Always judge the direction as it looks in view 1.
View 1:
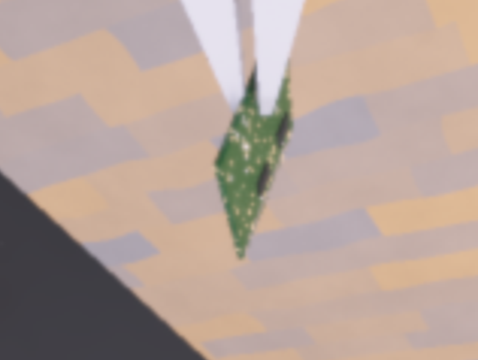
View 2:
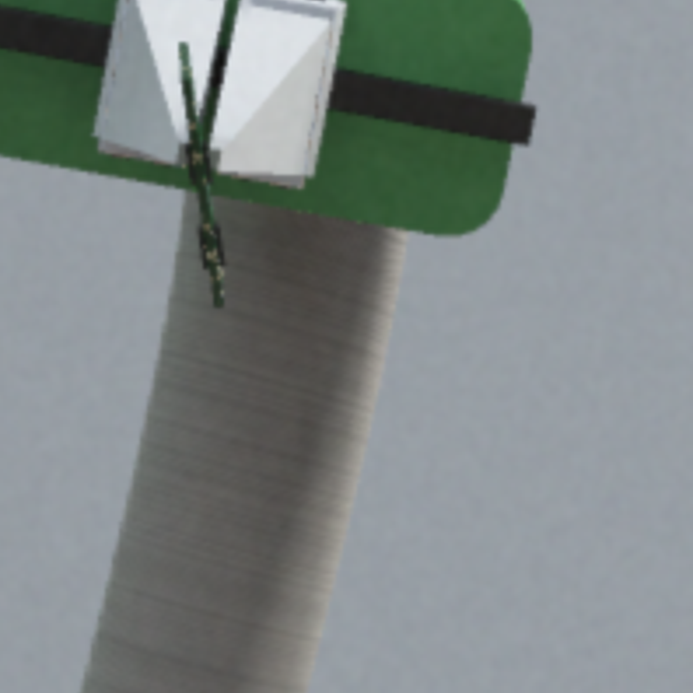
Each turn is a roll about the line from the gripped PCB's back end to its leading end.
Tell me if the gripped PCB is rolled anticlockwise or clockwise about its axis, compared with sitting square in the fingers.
clockwise
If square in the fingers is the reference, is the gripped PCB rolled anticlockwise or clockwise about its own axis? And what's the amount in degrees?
19° clockwise
